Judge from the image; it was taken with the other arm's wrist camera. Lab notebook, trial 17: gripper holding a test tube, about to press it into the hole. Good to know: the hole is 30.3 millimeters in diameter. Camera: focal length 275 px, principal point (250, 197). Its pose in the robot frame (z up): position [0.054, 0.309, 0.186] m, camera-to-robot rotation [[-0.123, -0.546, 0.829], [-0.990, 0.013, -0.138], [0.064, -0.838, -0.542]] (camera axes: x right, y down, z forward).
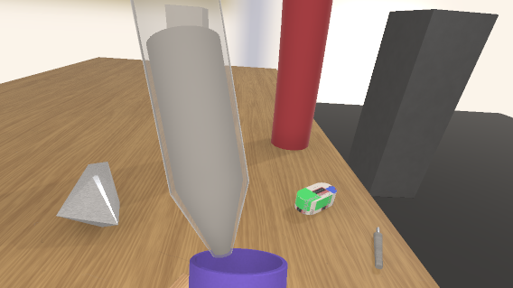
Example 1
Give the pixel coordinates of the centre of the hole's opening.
(239, 259)

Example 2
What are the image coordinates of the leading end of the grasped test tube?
(222, 254)

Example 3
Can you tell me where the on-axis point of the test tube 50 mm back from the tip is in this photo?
(195, 107)

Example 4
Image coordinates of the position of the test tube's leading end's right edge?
(231, 252)

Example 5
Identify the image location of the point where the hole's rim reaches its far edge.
(238, 249)

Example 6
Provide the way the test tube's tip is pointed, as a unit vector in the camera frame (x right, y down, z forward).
[0.16, 0.98, 0.15]

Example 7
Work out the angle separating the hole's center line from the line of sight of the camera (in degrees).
75°

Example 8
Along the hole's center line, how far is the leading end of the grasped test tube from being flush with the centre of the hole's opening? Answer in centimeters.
0.13 cm

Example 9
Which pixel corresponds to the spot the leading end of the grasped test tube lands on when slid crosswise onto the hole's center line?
(239, 255)

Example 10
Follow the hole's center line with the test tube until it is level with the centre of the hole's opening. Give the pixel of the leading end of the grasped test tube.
(222, 257)

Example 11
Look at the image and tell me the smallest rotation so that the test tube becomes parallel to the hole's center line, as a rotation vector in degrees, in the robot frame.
[11, 5, -6]

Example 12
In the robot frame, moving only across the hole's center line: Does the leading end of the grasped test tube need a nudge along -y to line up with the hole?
Yes

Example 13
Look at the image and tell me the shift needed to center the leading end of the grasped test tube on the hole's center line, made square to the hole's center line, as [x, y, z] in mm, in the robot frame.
[-1.5, -5.7, 0.5]

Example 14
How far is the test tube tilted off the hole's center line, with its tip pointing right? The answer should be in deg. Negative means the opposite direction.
12

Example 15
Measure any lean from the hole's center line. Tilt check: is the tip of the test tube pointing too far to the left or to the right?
right

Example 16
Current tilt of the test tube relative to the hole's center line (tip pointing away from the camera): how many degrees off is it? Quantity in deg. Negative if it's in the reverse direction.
6

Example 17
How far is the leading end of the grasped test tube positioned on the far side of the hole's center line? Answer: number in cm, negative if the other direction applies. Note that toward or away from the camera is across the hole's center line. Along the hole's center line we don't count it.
0.11

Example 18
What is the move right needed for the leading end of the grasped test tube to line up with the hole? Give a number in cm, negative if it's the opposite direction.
0.58

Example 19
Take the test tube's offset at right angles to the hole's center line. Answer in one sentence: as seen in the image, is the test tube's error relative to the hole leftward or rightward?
Its error is leftward.
